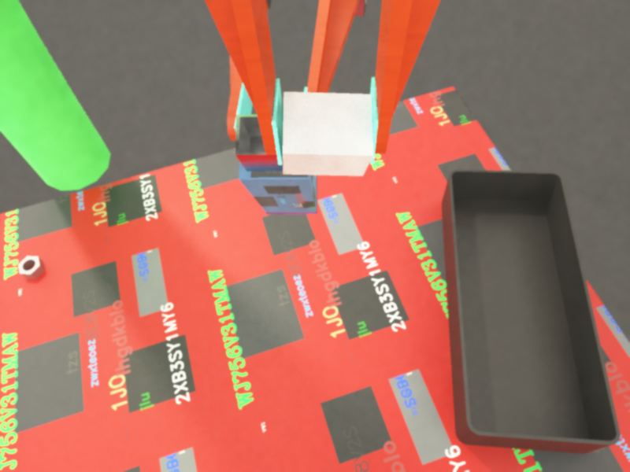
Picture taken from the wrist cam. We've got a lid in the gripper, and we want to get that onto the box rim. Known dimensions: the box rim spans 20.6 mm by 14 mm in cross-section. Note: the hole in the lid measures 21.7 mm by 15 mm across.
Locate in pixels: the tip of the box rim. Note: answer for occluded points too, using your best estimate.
[266, 134]

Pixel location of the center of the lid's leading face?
[323, 147]

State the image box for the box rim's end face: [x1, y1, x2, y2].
[235, 113, 297, 155]

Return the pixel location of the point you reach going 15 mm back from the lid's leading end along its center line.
[327, 128]

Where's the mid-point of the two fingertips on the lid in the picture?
[326, 143]

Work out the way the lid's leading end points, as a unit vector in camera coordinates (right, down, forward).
[-0.06, 0.18, 0.98]

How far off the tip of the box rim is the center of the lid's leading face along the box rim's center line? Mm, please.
9.1 mm

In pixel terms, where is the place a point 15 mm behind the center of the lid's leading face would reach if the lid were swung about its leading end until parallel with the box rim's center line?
[321, 131]

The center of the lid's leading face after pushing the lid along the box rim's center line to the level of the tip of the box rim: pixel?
[323, 156]

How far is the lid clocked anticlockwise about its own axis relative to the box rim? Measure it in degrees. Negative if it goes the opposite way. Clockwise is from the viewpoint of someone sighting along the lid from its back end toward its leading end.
0

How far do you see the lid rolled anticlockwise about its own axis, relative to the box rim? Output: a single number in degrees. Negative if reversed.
0

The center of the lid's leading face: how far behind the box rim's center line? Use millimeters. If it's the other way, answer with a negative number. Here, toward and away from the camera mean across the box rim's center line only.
-12.3

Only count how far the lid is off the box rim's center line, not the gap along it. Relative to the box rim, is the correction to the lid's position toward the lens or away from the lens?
Away from the lens

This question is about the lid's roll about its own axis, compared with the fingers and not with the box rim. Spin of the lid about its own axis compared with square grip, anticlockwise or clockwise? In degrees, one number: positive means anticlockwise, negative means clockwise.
0

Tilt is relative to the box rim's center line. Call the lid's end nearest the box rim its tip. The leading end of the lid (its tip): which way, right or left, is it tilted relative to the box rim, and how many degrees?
Left, 6°

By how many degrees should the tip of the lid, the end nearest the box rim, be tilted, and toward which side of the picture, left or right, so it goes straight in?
6° to the right

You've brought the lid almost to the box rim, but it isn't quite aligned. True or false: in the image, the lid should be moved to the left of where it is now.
True

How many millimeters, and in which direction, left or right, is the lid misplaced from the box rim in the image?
16.6 mm, right
